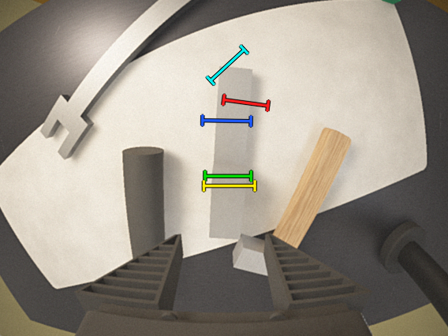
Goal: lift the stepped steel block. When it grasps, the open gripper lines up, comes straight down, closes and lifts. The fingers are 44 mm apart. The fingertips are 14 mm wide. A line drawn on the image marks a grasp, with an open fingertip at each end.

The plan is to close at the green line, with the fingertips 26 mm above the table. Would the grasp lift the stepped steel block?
Yes.
